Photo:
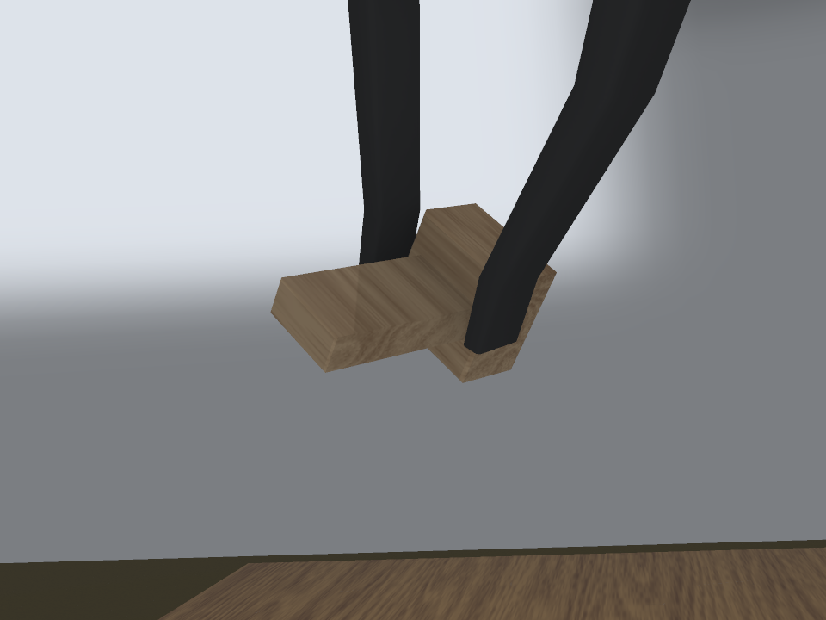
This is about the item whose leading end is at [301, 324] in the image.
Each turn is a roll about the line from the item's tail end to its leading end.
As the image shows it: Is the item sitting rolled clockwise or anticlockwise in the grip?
clockwise

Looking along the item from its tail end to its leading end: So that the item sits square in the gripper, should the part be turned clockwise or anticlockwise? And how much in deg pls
10° clockwise

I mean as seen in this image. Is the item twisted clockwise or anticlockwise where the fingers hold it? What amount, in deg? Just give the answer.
10° clockwise
